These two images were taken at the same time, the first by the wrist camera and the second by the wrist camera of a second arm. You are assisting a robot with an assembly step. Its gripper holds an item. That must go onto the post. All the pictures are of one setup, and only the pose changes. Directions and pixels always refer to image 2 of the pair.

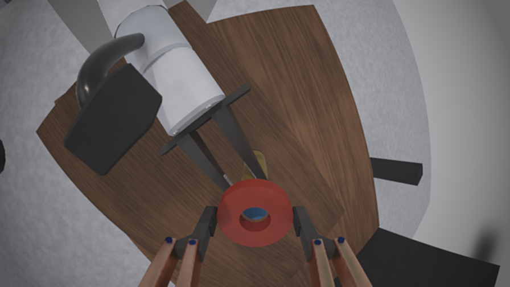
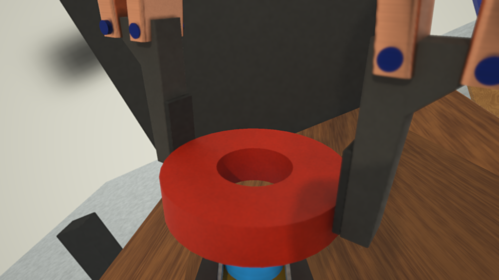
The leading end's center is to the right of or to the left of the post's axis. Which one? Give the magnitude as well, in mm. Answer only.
0.0 mm
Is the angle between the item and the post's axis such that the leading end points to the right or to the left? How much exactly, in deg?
0.0°
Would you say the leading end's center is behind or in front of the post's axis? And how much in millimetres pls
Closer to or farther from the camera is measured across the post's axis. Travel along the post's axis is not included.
0.0 mm
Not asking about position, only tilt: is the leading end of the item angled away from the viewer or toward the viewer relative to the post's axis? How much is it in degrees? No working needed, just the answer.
0.0°
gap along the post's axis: 2.3 mm

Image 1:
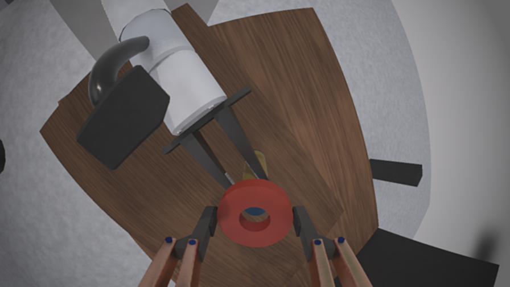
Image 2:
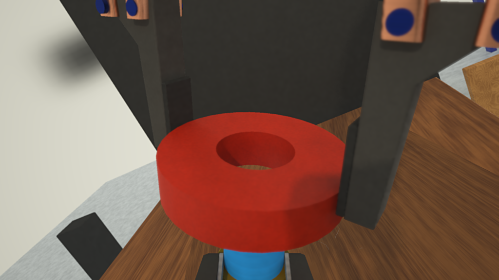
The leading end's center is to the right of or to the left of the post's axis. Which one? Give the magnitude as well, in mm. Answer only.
0.3 mm left
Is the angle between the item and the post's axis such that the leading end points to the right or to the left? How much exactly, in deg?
2.5° left
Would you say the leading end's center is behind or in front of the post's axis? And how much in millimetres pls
0.6 mm in front
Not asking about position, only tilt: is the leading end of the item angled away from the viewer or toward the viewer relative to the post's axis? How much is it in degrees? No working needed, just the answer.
1.7° away
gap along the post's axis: 8.6 mm
